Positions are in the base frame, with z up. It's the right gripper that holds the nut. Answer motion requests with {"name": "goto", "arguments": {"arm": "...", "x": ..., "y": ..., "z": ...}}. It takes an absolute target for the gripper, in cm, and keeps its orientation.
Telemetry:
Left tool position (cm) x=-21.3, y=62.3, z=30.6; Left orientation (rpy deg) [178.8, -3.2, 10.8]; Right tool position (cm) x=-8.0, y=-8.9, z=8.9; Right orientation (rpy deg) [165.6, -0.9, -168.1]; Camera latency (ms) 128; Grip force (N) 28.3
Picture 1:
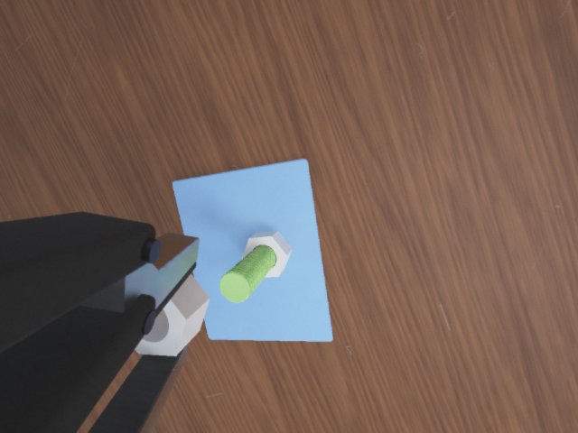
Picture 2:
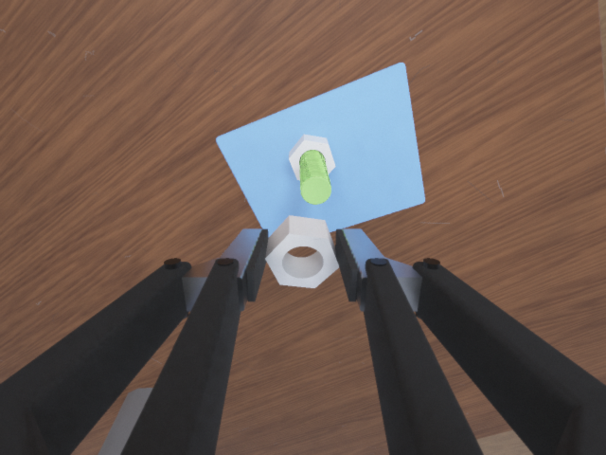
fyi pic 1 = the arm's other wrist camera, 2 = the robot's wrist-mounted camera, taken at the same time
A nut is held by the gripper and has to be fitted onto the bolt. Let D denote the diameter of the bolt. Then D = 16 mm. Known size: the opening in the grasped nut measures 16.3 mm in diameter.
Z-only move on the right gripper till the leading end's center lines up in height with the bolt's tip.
{"name": "goto", "arguments": {"arm": "right", "x": -8.0, "y": -8.9, "z": 5.9}}
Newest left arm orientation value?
[178.8, -3.2, 10.8]
